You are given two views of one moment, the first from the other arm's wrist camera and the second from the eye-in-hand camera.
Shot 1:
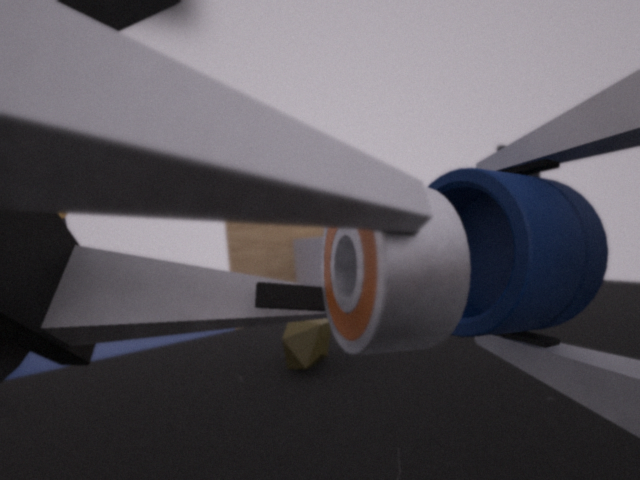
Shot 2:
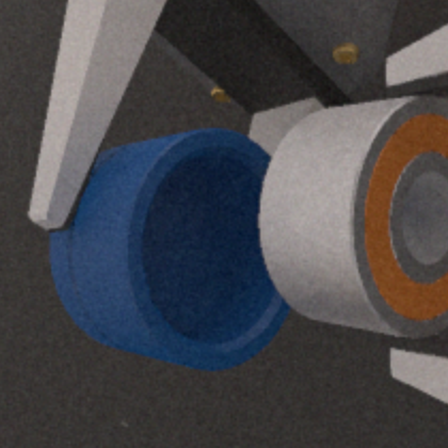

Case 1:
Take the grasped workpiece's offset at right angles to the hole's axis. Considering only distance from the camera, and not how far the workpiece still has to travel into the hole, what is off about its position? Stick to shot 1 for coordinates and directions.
It is too close to the camera
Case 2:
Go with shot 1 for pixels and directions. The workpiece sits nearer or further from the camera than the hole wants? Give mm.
Nearer, 7.3 mm.
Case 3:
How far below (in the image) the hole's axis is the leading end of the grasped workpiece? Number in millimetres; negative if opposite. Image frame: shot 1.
3.1
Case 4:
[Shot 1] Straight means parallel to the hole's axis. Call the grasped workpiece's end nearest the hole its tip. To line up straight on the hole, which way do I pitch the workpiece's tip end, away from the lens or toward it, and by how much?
Away from the lens, 3°
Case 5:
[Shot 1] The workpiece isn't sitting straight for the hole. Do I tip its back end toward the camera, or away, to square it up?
Toward
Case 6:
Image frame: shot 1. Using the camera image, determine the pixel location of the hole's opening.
(449, 252)
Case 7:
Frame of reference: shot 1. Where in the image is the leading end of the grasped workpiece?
(411, 266)
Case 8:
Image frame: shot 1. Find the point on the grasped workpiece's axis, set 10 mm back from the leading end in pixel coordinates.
(364, 266)
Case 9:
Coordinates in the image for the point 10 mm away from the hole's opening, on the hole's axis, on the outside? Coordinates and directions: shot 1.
(414, 251)
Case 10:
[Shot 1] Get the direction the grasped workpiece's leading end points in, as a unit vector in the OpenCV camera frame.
[0.96, 0.01, 0.29]
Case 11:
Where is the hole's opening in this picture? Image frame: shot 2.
(223, 249)
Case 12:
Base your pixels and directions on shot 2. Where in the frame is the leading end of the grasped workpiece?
(335, 215)
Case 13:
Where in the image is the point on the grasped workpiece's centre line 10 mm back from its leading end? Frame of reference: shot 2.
(401, 217)
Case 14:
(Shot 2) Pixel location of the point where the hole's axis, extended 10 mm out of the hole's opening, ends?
(272, 250)
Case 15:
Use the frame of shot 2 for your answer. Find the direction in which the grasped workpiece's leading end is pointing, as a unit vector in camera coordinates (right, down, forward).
[-0.50, -0.06, 0.86]
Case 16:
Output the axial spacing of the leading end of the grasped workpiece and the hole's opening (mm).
16.3 mm
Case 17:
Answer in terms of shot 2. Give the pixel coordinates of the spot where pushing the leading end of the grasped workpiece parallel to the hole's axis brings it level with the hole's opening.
(250, 218)
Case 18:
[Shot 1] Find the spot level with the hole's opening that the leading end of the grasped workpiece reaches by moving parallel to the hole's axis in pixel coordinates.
(474, 266)
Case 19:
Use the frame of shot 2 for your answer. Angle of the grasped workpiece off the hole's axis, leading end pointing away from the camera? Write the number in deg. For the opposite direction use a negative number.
1
